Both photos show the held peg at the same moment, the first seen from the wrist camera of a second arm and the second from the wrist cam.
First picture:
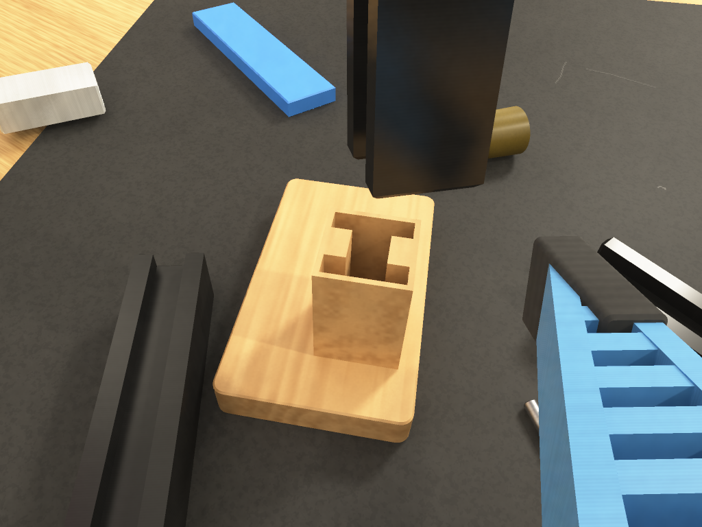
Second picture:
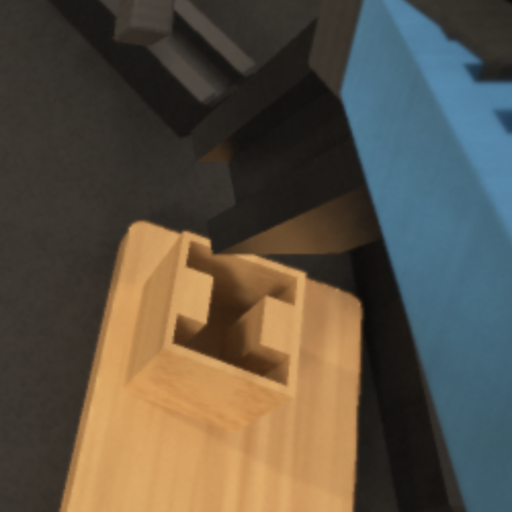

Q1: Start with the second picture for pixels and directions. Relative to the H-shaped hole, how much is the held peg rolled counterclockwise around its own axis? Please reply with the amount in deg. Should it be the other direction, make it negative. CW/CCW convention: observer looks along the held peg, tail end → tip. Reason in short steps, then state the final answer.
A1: Across its tip, its midline runs from (248, 138) to (270, 247)
Matched to the H-shaped hole, that would run from (268, 142) to (249, 244)
So it's rolled about 22° counterclockwise
Final answer: 22
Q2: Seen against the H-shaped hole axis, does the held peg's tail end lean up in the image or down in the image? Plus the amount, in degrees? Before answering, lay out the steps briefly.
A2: Tip at (259, 191)
30 mm back along its center line: (343, 143)
If it were straight, that would be at (332, 106)
The difference has a component of 37.6 px down in the image
At about 6.81 px/mm, that's 37.6 / 6.81 = 5.5 mm
Its tail end leans asin(5.5 / 30) = 11° that way, so its tip points up in the image
Final answer: down, 11°
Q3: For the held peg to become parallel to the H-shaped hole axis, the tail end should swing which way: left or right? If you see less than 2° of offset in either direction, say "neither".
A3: neither
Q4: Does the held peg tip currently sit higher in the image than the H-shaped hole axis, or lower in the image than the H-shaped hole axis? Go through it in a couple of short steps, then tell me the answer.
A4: Tip at (259, 191), H-shaped hole at (236, 309)
Gap along the axis ≈ 31.9 mm
Pushed straight in, it lands at (204, 256)
Its miss has a component of 54.4 px up in the image
Scale that way ≈ 5.32 px/mm
Offset = 54.4 / 5.32 = 10.2 mm
Final answer: higher
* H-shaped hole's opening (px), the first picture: (369, 246)
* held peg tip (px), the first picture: (411, 169)
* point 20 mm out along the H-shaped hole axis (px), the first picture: (374, 184)
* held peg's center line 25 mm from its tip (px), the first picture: (421, 34)
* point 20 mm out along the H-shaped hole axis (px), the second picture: (273, 275)
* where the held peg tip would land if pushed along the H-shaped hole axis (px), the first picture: (395, 275)
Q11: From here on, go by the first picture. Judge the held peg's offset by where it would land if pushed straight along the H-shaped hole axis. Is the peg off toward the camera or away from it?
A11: toward
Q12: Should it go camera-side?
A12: No.
